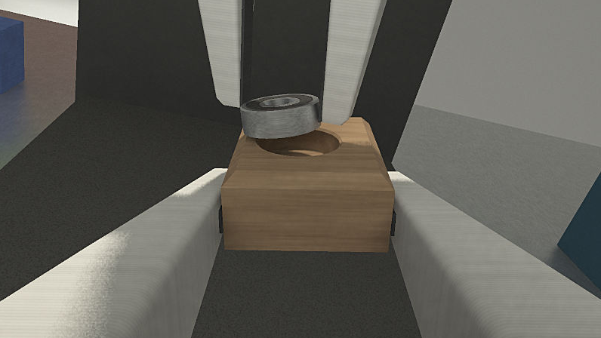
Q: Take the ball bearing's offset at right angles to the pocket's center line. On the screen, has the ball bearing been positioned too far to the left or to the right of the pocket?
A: It has been positioned too far to the left.
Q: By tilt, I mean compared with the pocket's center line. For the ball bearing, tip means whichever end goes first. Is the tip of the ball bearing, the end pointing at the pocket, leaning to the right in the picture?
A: Yes
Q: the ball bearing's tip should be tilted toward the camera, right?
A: no
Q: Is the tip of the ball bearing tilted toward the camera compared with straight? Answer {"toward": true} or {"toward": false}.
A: {"toward": true}
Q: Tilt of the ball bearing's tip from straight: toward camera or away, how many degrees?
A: Toward, 5°
